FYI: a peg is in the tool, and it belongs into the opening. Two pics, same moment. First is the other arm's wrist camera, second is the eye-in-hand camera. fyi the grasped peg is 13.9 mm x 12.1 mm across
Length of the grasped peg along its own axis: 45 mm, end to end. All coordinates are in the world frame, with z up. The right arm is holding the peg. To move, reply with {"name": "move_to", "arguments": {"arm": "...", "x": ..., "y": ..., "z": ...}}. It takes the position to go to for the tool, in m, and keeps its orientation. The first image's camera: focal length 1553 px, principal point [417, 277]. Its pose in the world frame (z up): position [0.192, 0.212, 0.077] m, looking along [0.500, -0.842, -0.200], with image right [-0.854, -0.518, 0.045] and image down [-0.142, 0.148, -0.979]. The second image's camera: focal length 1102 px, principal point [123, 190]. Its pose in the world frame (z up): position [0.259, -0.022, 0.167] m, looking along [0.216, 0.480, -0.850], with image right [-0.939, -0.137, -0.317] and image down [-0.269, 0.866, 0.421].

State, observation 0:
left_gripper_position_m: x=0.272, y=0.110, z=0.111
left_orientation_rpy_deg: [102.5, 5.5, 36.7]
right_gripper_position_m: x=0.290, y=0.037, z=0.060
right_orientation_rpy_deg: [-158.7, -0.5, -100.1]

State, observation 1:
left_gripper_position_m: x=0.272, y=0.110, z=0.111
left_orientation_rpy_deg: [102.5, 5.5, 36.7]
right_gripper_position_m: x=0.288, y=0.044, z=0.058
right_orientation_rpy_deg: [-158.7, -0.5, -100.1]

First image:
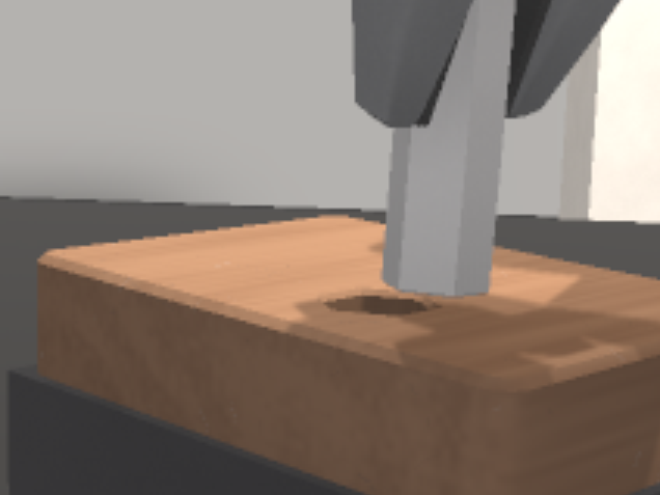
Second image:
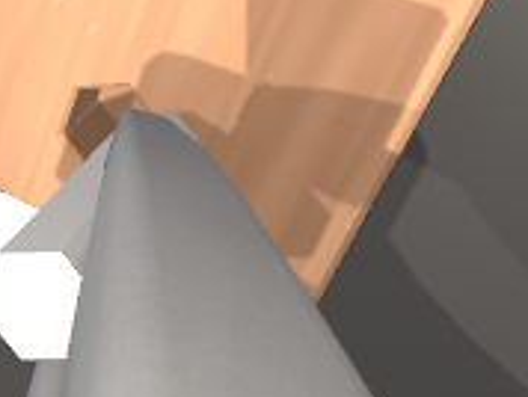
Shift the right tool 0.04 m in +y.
{"name": "move_to", "arguments": {"arm": "right", "x": 0.288, "y": 0.084, "z": 0.058}}

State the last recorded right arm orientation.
[-158.7, -0.5, -100.1]
